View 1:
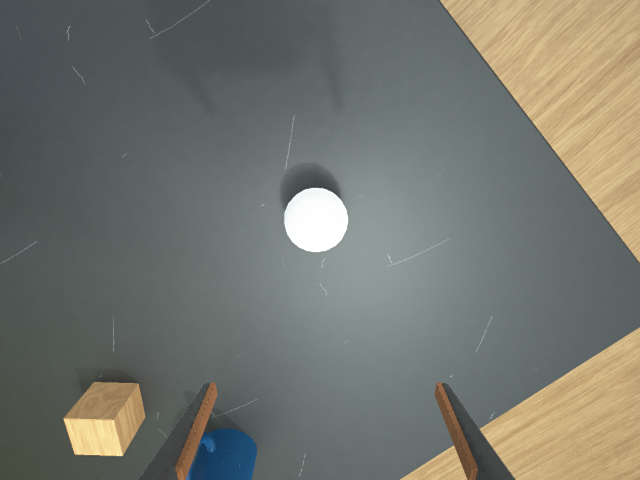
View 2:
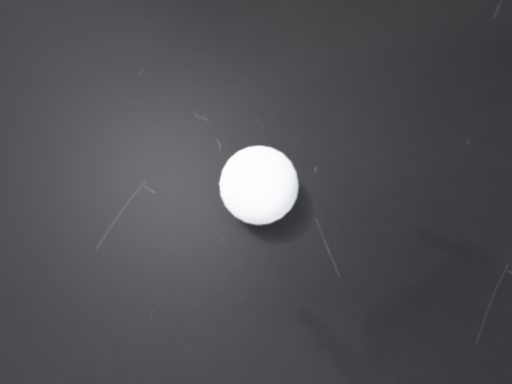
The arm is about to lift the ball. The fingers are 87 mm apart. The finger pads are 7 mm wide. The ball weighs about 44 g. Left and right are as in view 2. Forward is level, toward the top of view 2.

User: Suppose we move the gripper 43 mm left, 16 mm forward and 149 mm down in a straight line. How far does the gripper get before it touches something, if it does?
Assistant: All the way
